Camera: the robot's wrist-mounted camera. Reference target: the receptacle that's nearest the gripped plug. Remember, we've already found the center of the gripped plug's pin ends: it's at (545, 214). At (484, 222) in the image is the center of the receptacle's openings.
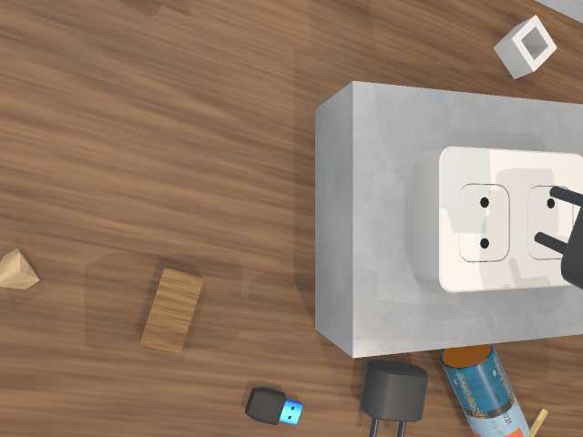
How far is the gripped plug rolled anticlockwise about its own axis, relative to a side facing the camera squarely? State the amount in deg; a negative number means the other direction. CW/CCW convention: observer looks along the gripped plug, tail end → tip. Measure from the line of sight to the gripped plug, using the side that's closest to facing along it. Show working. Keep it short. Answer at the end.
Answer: Across its tip, its midline runs from (535, 241) to (554, 185)
Square to the camera, that would run from (530, 240) to (560, 186)
So it's rolled about 15° anticlockwise
So: 15

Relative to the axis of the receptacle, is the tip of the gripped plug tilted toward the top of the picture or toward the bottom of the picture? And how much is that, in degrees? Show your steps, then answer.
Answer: Tip at (545, 214)
10 mm back along its center line: (568, 223)
If it were straight, that would be at (568, 213)
The difference has a component of 9.5 px toward the bottom of the picture
At about 2.7 px/mm, that's 9.5 / 2.7 = 3.5 mm
Its tail end leans asin(3.5 / 10) = 20° that way, so its tip points toward the top of the picture
So: up, 20°

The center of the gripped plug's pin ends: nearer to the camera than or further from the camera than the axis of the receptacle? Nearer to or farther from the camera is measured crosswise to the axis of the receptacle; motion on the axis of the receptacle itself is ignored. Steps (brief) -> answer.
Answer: Tip at (545, 214), receptacle at (484, 222)
Gap along the axis ≈ 31.1 mm
Pushed straight in, it lands at (486, 214)
Its miss has a component of 2.0 px further from the camera
Scale that way ≈ 1.78 px/mm
Offset = 2.0 / 1.78 = 1.1 mm
So: further

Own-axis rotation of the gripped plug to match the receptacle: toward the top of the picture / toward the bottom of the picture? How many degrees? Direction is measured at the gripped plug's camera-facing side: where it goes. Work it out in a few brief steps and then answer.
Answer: Across its tip, its midline runs from (535, 241) to (554, 185)
Matched to the receptacle, that would run from (535, 241) to (554, 185)
So it's rolled about 0°
So: 0°

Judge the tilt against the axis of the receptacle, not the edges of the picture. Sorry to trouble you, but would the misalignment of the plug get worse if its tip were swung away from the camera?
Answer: No

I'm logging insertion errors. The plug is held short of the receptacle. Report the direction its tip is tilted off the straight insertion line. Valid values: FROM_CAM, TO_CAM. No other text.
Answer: TO_CAM

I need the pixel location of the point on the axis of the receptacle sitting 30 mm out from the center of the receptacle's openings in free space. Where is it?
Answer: (540, 223)

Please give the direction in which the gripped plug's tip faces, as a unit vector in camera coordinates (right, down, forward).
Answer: [-0.33, -0.35, 0.88]

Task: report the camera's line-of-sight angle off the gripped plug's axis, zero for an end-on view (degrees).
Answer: 55°

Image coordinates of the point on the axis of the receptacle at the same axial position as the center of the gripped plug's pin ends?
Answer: (542, 223)

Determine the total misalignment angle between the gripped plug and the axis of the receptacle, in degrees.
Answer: 21°
